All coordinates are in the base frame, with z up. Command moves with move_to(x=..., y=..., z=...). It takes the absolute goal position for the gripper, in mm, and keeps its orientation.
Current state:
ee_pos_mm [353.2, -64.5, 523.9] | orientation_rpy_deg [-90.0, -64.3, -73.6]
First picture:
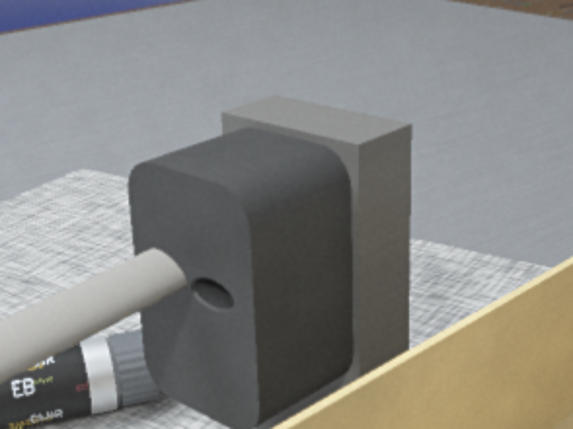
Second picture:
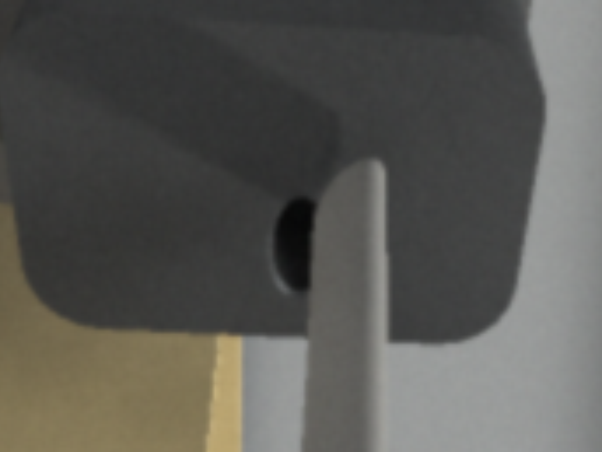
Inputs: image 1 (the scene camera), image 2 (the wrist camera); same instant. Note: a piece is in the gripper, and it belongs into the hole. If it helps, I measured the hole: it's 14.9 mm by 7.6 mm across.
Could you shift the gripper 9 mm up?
move_to(x=353.2, y=-64.5, z=532.9)

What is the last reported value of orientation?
[-90.0, -64.3, -73.6]
